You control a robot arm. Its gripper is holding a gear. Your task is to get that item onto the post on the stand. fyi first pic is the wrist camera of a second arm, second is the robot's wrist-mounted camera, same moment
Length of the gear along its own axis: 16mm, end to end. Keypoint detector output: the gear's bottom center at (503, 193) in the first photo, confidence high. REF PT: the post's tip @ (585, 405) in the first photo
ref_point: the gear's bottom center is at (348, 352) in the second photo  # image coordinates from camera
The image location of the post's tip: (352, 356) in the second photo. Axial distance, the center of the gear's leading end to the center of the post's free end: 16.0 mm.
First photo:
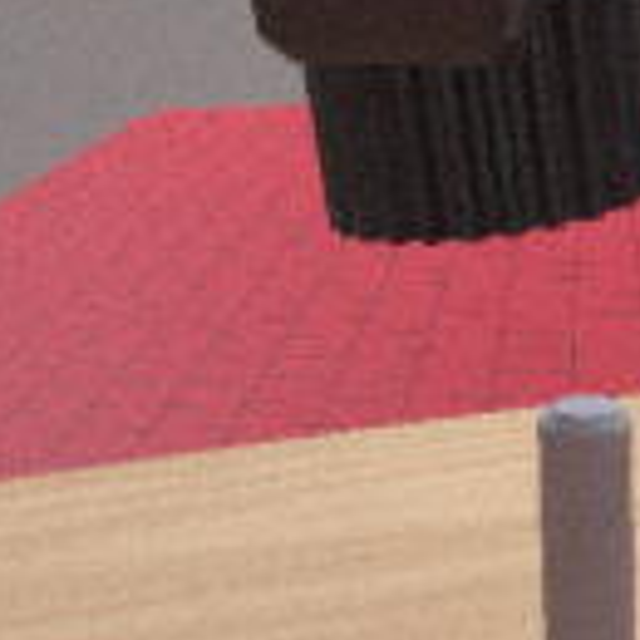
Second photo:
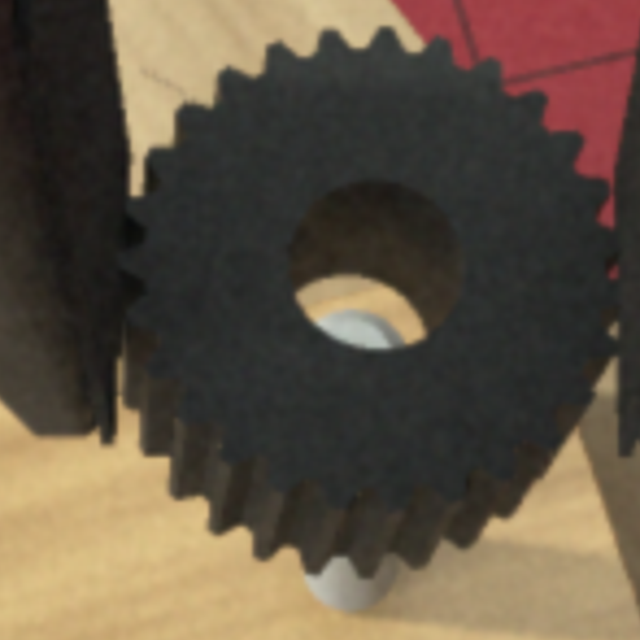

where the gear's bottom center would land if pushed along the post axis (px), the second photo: (348, 448)
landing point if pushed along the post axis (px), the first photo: (508, 399)
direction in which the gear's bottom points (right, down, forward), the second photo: [-0.12, 0.26, 0.96]

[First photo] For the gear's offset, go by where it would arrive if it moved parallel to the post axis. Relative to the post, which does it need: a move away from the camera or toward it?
toward

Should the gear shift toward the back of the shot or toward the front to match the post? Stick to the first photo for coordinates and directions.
Toward the front
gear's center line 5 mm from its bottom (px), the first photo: (494, 128)

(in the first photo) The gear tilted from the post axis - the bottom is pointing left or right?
right

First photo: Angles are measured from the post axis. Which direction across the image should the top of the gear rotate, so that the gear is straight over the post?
Right
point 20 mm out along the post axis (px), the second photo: (352, 224)
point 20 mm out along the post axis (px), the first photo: (582, 144)

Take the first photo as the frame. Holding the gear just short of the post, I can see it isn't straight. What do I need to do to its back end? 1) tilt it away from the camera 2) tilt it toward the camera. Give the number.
1

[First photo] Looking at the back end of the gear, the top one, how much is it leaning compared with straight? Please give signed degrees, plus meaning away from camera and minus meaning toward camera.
-3°
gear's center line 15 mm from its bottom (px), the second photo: (374, 271)

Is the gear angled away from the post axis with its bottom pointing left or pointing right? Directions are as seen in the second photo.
left

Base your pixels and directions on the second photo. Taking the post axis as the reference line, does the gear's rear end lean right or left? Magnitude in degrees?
right, 5 degrees

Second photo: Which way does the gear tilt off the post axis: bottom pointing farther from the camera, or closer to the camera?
farther

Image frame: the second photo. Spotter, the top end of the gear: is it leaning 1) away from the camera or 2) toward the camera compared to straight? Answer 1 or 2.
2
